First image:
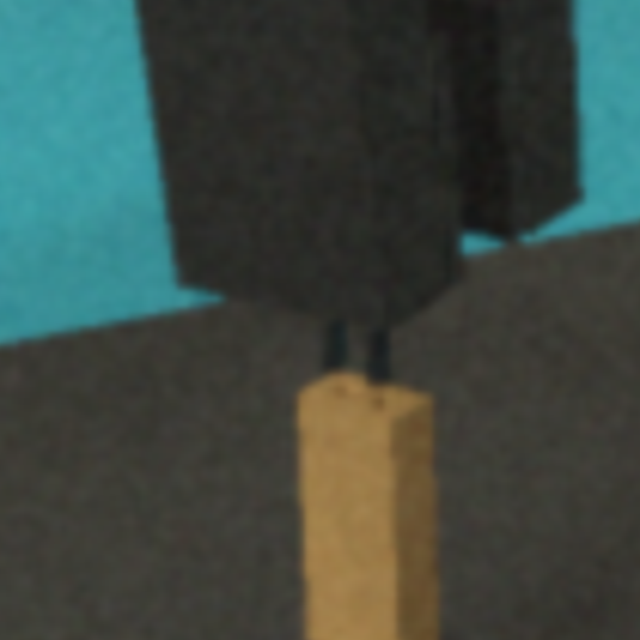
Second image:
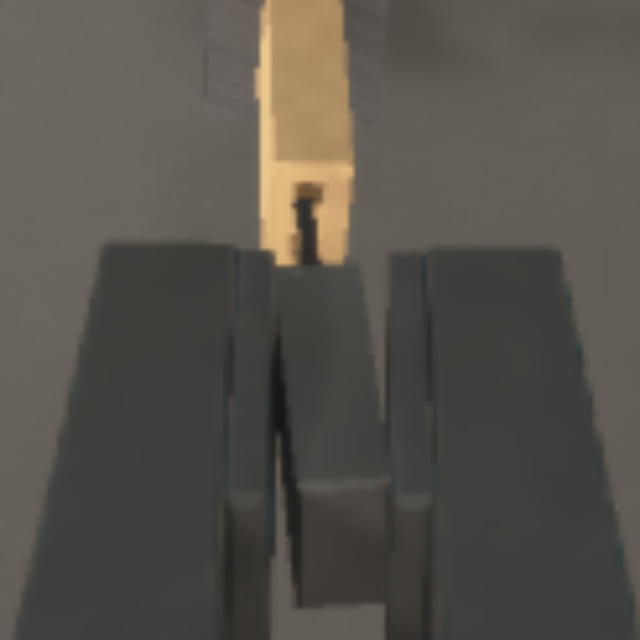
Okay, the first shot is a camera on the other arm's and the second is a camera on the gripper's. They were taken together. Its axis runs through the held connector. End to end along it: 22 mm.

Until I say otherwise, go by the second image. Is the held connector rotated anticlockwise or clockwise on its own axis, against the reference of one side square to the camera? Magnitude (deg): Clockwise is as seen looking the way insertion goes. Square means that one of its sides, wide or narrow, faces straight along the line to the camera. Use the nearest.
6 deg clockwise
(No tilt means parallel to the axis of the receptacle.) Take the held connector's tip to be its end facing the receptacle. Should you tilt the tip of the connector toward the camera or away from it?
away
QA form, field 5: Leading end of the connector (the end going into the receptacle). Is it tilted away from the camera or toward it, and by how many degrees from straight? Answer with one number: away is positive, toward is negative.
-2°
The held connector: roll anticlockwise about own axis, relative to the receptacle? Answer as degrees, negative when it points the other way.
4
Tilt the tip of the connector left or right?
Right
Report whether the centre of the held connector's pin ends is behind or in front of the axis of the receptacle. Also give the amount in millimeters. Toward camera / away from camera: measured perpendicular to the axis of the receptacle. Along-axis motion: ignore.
0.5 mm in front
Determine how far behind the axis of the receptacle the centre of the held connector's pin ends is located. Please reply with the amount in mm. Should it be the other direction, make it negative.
-0.5
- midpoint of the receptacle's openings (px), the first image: [365, 395]
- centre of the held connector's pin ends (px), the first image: [355, 378]
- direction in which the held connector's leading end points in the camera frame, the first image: [-0.05, 0.97, 0.24]
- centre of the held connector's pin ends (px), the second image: [303, 230]
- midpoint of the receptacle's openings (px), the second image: [307, 222]
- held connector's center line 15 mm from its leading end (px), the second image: [330, 441]
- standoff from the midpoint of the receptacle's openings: 1.3 mm
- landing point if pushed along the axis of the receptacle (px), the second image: [302, 215]
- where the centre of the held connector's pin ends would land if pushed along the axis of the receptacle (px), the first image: [356, 395]
